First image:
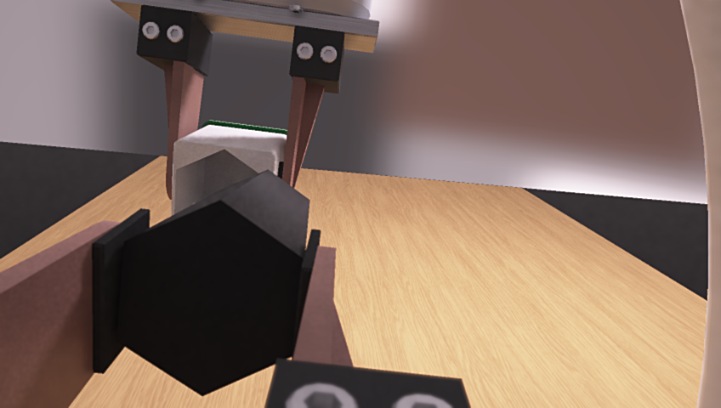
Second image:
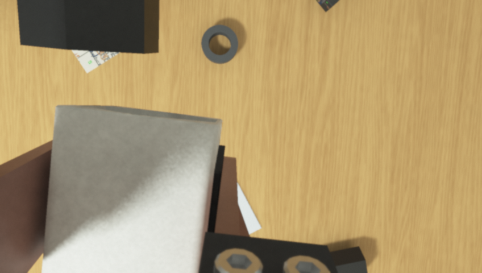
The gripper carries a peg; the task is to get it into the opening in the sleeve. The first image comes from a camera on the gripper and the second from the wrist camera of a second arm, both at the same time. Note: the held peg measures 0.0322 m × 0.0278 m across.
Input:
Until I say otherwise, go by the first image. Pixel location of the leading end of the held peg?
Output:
x=262, y=220
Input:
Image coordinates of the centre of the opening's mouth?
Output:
x=221, y=201
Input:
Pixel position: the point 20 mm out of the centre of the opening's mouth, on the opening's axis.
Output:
x=205, y=218
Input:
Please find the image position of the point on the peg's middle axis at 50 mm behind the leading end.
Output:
x=241, y=253
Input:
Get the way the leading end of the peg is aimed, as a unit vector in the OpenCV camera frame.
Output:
[-0.08, -0.12, 0.99]
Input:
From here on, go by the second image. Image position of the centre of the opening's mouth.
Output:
x=155, y=113
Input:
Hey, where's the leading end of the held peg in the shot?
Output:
x=95, y=49
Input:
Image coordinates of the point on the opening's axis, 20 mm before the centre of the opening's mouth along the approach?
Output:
x=163, y=33
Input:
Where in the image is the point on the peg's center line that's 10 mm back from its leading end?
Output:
x=94, y=6
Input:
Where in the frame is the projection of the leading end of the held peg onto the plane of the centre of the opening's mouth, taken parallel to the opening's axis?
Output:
x=90, y=105
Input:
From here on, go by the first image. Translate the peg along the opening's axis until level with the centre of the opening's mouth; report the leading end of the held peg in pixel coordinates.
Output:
x=269, y=207
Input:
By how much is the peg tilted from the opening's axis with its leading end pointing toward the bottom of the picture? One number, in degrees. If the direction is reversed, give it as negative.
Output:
9
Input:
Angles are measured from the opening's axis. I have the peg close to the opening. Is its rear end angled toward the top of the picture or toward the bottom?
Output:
Top
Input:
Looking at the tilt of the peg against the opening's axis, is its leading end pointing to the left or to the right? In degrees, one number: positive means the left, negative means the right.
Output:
4
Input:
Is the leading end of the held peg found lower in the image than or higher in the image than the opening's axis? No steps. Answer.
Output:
Lower
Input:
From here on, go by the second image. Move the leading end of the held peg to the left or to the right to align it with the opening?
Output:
Right
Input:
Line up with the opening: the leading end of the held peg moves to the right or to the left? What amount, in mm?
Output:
Right, 15.6 mm
